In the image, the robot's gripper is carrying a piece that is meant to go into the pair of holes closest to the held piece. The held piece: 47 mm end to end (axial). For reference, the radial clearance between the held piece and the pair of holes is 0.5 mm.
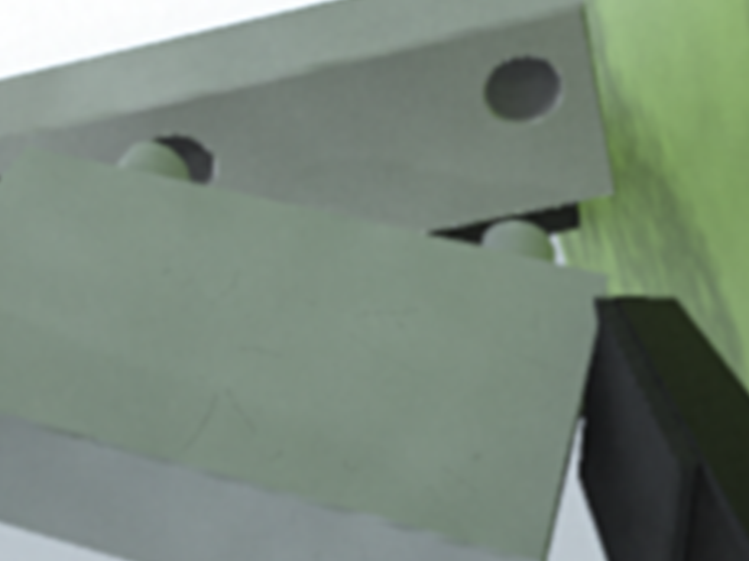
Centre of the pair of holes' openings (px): (347, 129)
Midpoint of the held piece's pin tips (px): (333, 205)
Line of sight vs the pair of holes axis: 32°
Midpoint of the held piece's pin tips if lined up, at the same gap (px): (346, 188)
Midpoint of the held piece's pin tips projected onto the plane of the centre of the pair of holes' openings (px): (334, 146)

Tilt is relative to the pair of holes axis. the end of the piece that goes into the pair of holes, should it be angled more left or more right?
left

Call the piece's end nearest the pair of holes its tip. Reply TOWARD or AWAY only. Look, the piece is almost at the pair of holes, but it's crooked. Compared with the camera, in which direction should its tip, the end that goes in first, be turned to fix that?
AWAY

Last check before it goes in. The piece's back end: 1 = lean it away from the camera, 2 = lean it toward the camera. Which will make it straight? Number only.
2

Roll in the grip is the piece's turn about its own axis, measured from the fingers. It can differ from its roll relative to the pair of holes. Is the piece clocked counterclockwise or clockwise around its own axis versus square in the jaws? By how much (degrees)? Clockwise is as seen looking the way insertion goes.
1° counterclockwise

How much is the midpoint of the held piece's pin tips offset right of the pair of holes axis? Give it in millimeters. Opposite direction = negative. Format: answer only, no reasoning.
-1.5

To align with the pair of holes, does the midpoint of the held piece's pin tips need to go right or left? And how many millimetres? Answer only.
1.5 mm right

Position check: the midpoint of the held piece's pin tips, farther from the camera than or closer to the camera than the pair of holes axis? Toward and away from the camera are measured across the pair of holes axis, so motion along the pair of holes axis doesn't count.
Farther

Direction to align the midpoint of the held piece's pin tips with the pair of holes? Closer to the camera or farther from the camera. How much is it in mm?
2.5 mm closer

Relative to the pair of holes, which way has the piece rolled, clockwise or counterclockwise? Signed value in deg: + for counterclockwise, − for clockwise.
-17
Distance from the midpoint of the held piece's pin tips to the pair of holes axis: 2.9 mm
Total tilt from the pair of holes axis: 18°
